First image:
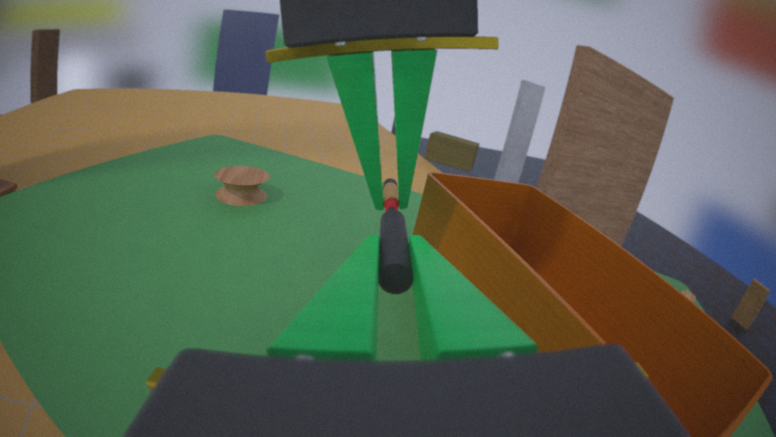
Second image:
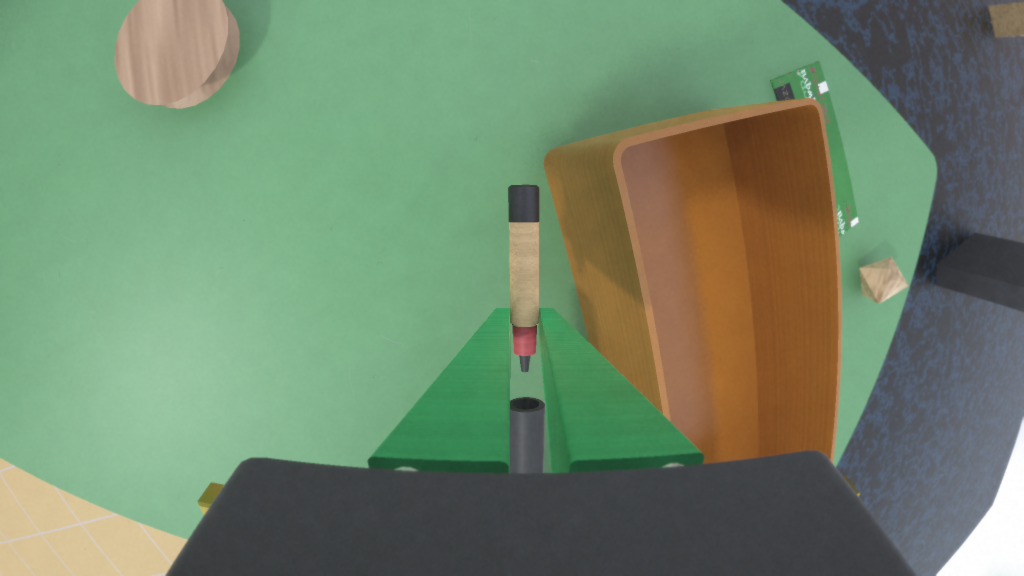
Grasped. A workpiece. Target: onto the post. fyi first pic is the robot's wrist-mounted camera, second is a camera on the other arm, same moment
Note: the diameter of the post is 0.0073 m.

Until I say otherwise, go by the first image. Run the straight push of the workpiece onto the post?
Yes. It's lined up and straight, so slide it straight on.
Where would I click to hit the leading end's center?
[392, 221]
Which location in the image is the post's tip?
[391, 213]
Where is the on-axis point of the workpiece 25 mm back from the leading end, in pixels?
[393, 243]
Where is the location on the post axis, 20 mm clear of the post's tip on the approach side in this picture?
[392, 228]
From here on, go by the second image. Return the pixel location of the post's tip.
[524, 371]
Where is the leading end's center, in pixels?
[525, 403]
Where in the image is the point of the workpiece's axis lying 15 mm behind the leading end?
[525, 446]
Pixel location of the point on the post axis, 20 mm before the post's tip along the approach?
[525, 430]
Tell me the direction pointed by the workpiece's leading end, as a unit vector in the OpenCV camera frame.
[-0.01, -0.99, -0.16]
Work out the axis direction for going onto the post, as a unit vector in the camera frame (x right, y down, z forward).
[-0.01, -0.99, -0.16]
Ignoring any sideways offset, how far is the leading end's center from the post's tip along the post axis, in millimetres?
10.9 mm
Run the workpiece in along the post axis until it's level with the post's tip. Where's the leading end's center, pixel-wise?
[525, 370]
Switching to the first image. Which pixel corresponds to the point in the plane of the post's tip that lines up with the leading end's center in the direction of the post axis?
[392, 213]
